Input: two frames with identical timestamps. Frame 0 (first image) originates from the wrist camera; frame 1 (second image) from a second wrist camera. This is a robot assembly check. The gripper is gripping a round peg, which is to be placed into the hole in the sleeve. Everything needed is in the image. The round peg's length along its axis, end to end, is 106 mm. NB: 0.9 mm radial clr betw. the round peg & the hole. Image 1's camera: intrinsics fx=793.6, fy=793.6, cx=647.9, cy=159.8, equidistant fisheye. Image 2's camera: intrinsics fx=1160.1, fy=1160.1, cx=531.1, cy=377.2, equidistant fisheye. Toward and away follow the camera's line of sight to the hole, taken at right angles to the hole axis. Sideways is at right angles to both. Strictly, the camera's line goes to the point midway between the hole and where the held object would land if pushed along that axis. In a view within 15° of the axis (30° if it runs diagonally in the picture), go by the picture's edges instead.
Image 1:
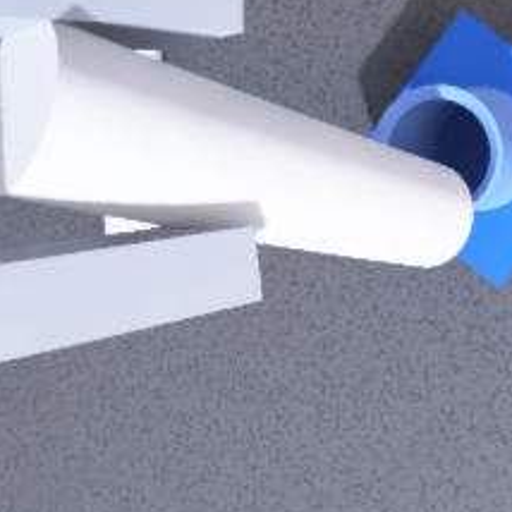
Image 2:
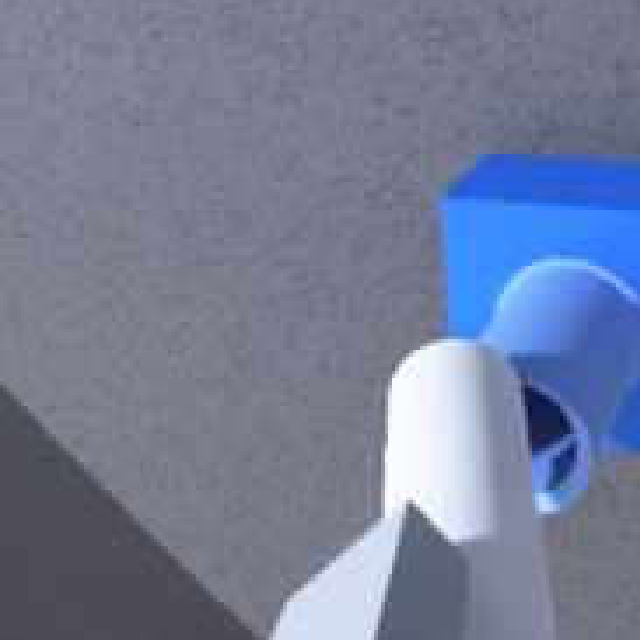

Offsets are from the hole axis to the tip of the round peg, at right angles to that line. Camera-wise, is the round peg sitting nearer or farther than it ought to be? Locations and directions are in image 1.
farther

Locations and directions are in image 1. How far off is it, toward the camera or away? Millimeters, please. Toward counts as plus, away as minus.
-4.1 mm
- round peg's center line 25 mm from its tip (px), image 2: [459, 475]
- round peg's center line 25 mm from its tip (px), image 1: [363, 198]
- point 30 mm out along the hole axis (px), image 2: [454, 540]
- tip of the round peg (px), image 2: [456, 397]
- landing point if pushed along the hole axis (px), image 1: [433, 212]

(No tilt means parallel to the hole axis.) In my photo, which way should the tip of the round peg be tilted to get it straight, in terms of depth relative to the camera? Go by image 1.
Away from the camera

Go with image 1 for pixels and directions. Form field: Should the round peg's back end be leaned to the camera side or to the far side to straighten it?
The back end should be leaned 14° to the camera side.

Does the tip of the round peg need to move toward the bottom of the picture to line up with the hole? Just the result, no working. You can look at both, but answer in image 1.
no
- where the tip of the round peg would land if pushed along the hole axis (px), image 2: [464, 386]

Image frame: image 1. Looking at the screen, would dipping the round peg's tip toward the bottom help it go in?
No

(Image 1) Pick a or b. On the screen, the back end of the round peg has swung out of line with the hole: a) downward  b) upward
b
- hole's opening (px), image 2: [508, 445]
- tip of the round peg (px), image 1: [428, 214]
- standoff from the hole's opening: 4.4 mm
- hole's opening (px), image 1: [436, 152]
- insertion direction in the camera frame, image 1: [0.00, -0.04, 1.00]
